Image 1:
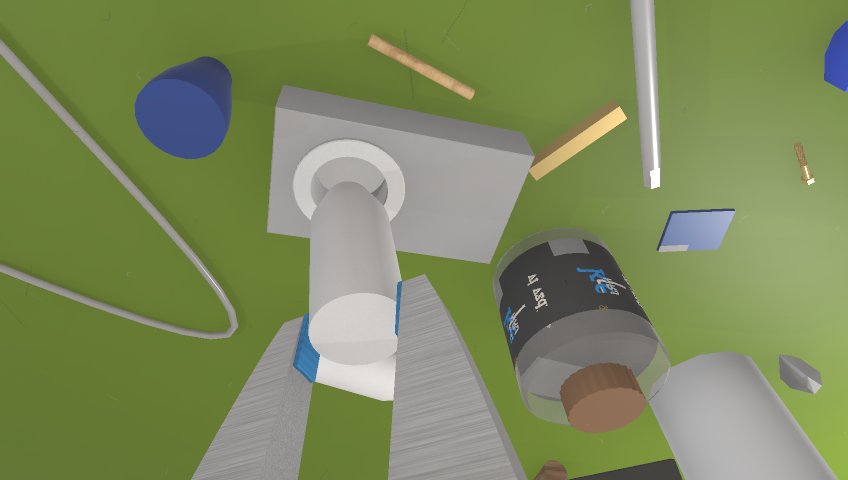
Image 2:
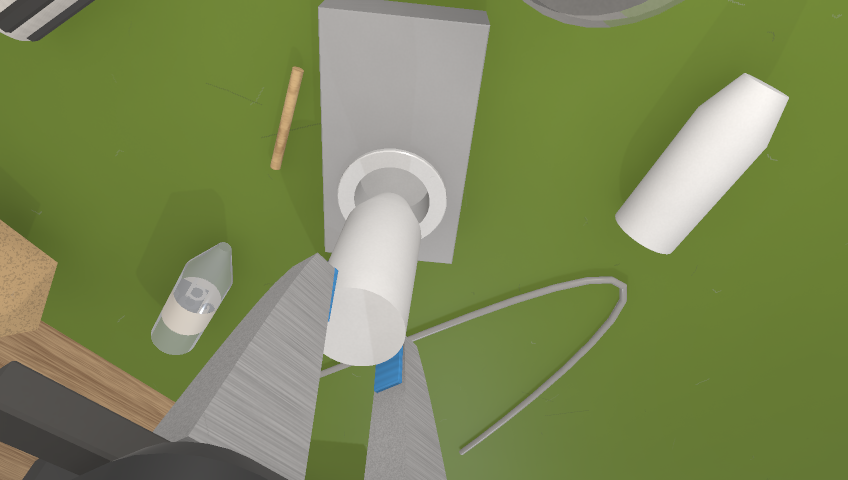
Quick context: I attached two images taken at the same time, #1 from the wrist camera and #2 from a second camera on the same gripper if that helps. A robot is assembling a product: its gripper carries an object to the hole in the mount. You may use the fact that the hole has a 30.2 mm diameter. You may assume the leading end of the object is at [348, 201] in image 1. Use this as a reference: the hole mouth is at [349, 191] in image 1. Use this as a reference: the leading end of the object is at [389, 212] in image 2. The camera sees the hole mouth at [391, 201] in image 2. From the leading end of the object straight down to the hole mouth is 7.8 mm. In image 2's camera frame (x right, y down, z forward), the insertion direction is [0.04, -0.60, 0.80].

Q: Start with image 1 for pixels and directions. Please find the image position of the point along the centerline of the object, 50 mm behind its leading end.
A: [356, 286]

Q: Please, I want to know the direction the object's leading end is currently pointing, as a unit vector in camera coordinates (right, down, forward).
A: [-0.16, -0.60, 0.79]

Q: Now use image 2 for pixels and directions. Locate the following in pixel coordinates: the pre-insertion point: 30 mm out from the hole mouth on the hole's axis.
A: [384, 245]

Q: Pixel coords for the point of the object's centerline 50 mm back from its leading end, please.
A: [367, 288]

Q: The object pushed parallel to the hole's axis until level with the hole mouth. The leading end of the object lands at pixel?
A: [390, 201]

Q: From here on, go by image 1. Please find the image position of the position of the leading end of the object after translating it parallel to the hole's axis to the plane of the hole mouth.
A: [348, 190]

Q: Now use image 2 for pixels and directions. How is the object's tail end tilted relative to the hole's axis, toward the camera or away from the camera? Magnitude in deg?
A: Toward, 4°

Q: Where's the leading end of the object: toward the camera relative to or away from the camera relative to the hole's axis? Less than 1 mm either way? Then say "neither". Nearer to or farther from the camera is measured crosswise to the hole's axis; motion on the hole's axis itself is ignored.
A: neither

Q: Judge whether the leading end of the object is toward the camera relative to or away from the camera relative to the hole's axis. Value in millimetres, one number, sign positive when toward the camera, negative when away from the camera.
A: -0.3

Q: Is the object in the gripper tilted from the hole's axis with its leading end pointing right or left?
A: Right

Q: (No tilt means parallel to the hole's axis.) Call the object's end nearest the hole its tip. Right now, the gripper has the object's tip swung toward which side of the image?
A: Right
